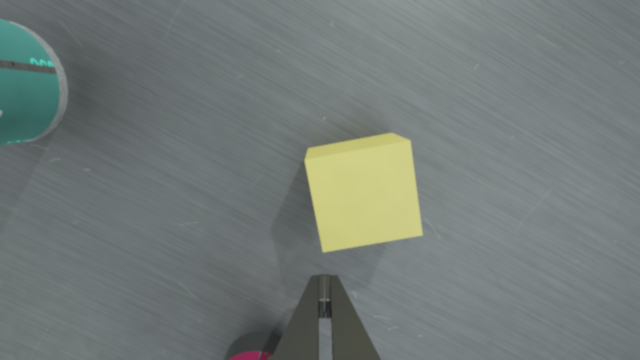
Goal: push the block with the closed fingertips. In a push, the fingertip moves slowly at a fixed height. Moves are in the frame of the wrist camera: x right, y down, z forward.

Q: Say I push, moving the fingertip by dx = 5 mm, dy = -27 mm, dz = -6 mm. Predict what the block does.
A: It slides, and turns clockwise by about 15° (seen from above).
